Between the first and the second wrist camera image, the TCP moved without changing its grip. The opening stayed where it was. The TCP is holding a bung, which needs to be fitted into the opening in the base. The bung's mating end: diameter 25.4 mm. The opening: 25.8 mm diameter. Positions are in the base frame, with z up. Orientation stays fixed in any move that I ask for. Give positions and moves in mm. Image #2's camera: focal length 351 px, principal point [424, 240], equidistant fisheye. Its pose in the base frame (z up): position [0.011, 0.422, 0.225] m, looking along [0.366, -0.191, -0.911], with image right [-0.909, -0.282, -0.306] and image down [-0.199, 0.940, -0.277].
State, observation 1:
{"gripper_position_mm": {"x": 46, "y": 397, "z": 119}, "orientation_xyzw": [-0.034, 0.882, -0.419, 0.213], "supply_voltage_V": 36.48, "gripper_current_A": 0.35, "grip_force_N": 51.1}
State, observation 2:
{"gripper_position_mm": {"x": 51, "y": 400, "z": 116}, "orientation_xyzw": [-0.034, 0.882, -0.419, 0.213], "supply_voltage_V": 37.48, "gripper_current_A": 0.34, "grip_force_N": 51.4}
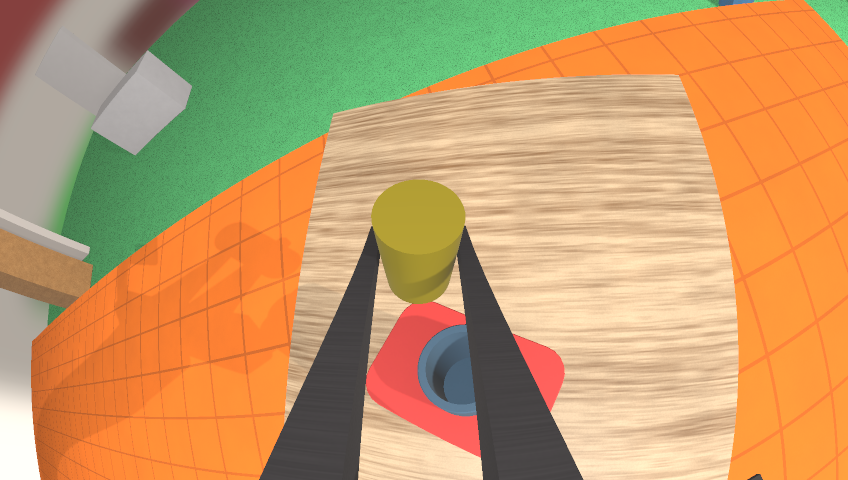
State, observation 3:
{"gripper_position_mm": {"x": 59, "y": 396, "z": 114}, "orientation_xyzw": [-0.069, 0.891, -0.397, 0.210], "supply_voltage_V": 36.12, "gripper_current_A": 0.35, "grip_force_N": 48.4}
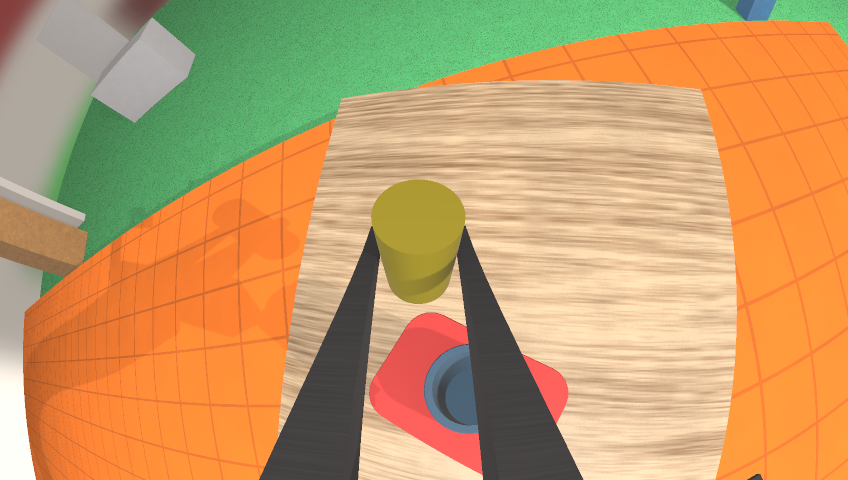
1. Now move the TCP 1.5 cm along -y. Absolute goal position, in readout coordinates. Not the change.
{"x": 59, "y": 381, "z": 114}
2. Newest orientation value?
[-0.069, 0.891, -0.397, 0.210]
